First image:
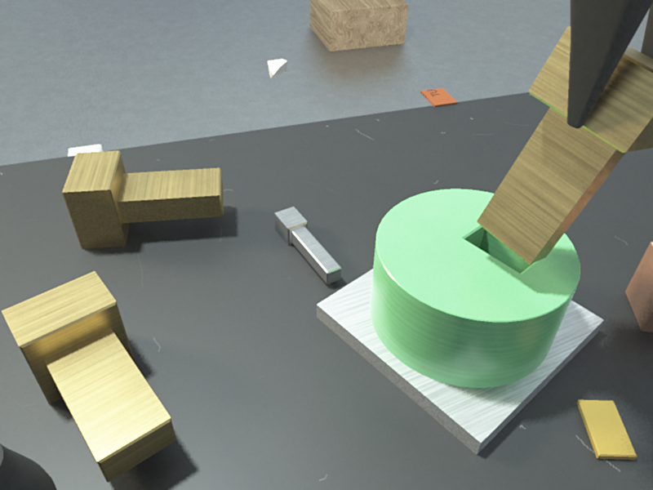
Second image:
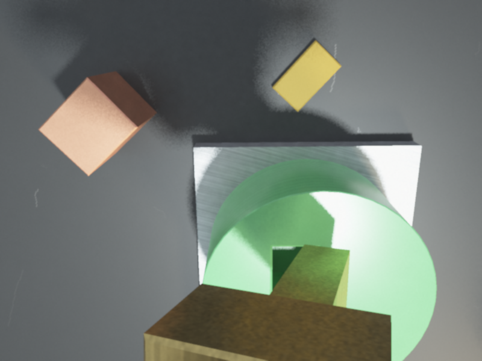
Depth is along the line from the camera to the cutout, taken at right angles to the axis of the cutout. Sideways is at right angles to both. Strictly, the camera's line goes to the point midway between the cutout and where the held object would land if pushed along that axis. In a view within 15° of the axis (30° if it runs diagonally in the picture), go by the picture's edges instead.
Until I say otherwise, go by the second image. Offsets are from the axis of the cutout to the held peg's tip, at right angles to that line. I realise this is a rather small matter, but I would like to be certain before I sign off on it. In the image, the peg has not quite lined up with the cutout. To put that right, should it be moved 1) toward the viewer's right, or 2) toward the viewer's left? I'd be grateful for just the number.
2
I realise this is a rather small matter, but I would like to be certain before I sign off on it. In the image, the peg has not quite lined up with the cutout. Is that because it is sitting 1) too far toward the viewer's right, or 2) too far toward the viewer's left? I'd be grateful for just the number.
1
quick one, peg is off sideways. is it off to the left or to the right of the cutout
to the right
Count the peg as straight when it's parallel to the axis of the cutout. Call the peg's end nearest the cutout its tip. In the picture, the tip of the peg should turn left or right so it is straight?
left
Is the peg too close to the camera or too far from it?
Too close
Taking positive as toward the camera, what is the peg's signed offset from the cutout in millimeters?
+4.8 mm
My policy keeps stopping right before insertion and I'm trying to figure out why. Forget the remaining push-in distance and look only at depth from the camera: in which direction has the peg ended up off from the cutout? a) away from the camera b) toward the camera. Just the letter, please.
b
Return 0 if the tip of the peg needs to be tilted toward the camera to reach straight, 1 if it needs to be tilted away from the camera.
0
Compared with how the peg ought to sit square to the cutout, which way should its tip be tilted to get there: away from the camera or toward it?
Toward it
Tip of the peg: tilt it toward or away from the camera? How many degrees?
Toward, 14.5°
